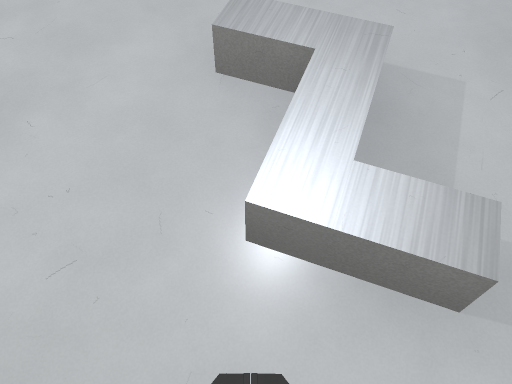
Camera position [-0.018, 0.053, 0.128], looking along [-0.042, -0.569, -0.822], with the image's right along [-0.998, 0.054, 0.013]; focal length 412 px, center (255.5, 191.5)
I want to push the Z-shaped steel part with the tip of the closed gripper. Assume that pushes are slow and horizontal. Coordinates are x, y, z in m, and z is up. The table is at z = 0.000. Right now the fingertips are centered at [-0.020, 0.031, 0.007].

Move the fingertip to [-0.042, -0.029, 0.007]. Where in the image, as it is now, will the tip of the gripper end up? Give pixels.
[306, 192]

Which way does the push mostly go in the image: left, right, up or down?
up

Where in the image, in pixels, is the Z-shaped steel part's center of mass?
[327, 122]

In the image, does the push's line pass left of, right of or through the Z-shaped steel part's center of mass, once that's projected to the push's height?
Through it

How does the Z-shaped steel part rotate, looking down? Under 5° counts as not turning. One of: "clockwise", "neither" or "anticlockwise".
neither
